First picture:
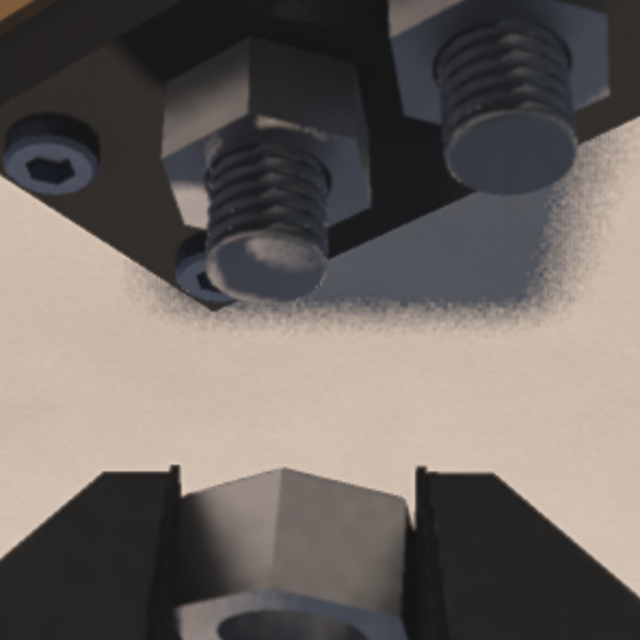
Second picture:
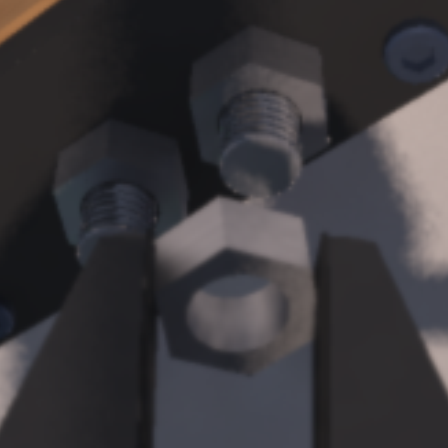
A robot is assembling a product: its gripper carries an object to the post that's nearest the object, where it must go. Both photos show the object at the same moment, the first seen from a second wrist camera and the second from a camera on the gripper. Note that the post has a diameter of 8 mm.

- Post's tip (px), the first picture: [266, 272]
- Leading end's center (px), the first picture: [303, 520]
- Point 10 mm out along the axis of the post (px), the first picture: [263, 413]
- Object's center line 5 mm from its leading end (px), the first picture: [295, 606]
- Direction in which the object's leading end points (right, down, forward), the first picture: [0.09, -0.77, 0.64]
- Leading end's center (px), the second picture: [232, 261]
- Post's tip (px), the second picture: [259, 168]
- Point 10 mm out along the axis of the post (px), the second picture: [259, 238]
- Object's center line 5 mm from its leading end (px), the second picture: [237, 299]
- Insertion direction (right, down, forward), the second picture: [0.06, -0.69, 0.73]
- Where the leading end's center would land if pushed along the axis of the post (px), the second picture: [235, 149]
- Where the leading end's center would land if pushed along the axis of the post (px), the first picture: [303, 292]
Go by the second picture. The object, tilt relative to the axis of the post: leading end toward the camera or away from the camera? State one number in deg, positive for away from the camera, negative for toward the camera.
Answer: 3
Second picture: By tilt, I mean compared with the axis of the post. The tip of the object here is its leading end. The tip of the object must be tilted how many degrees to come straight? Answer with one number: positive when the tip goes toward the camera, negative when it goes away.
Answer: +3°
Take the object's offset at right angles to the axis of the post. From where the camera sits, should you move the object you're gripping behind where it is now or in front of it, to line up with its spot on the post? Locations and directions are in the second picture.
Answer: Behind
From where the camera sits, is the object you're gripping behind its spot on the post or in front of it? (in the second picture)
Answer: In front
